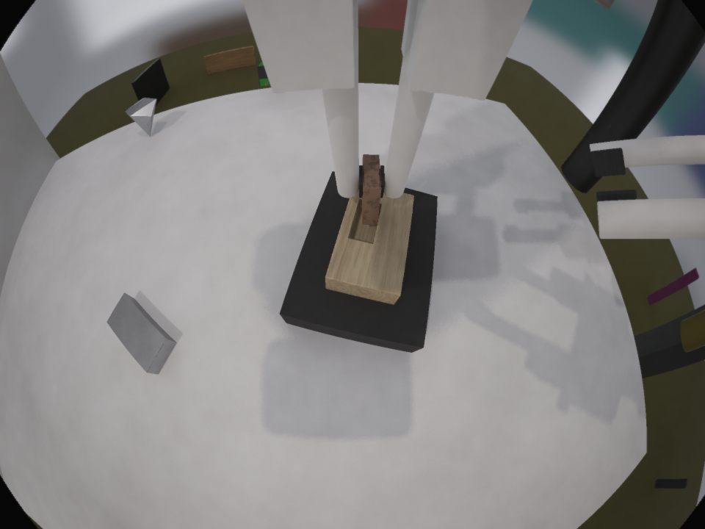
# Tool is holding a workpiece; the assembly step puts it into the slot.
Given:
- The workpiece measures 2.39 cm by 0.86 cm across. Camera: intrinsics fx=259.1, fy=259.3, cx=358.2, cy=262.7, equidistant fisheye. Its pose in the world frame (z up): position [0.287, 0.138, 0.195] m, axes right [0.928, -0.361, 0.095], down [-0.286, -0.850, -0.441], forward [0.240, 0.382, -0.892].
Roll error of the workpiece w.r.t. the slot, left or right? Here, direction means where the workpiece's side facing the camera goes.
right

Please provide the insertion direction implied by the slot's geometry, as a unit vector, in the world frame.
[0.00, 0.00, -1.00]

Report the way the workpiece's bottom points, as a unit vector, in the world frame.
[0.10, 0.00, -0.99]

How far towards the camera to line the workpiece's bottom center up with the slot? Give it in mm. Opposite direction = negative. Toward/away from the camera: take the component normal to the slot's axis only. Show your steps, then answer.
Bottom at (369, 208), slot at (365, 220)
Gap along the axis ≈ 2.0 mm
Pushed straight in, it lands at (369, 210)
Its miss has a component of 10.0 px away from the camera
Scale that way ≈ 1.34 px/mm
Offset = 10.0 / 1.34 = 7.5 mm
Answer: +7.5

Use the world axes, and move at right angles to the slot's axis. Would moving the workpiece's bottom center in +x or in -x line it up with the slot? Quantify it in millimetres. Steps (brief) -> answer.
Move right ≈ -0.8 mm, along [0.85, -0.52, 0.00]
Move away from the camera ≈ -7.4 mm, along [0.52, 0.85, 0.00]
x: -0.8 × 0.85 + -7.4 × 0.52 = -4.5 mm
Answer: -x, 4.5 mm

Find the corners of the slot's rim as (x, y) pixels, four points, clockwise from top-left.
(359, 198), (381, 204), (373, 244), (347, 238)

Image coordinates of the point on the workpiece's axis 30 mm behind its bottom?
(371, 173)

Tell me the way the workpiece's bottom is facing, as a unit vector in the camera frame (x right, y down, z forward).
[0.00, 0.41, 0.91]

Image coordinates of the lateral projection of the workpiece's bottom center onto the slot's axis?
(366, 218)
